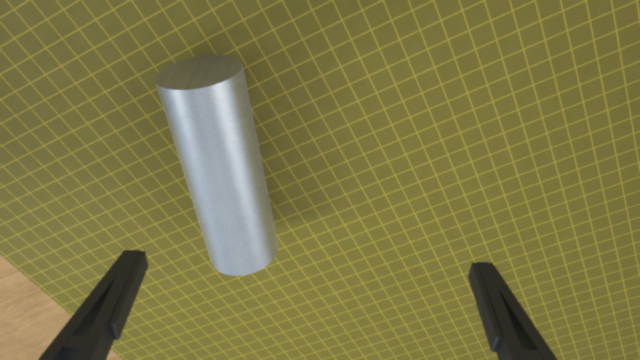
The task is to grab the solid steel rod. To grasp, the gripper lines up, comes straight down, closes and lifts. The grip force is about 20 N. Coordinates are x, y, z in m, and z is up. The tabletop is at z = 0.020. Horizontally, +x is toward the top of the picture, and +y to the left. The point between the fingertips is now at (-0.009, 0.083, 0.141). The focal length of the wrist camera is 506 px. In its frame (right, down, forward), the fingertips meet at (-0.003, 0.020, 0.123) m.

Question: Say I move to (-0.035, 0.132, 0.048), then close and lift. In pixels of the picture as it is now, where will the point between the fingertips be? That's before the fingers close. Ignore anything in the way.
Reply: (198, 151)

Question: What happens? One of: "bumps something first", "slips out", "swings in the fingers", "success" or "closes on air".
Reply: slips out
